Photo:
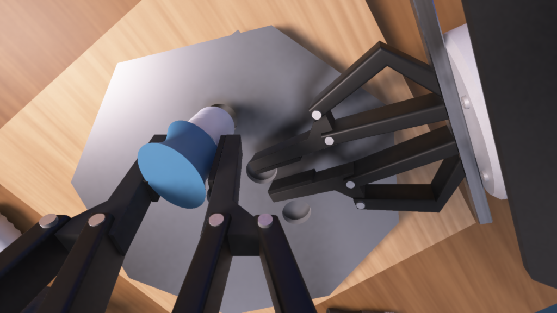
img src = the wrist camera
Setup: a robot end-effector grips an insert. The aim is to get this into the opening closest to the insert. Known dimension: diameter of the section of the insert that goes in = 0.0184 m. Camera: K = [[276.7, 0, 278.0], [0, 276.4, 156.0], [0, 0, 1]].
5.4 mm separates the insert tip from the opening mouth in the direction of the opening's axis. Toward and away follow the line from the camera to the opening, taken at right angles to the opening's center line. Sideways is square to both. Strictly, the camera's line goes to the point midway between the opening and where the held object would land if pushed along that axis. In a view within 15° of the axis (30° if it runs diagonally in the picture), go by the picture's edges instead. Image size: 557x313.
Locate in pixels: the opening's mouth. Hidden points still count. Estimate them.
(220,120)

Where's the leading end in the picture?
(217,122)

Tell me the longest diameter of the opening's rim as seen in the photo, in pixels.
35

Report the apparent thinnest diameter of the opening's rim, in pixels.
32

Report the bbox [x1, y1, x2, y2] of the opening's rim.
[203, 103, 237, 136]

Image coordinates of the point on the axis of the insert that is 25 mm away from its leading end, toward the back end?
(204,138)

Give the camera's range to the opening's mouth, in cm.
17.0 cm

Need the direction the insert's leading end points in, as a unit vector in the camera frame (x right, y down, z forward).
[0.06, -0.43, 0.90]

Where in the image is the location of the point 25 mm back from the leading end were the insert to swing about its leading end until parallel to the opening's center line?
(209,136)

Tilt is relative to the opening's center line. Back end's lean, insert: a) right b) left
b

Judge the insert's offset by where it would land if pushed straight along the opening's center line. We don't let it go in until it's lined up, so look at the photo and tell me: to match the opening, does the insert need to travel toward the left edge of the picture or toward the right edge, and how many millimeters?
Toward the right edge, 0.9 mm

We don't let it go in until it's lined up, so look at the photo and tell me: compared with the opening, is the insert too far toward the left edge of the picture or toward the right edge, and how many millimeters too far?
Toward the left edge, 0.9 mm

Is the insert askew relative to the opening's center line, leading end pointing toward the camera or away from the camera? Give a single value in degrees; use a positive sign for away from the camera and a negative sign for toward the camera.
-5

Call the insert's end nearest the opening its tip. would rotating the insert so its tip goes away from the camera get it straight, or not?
yes
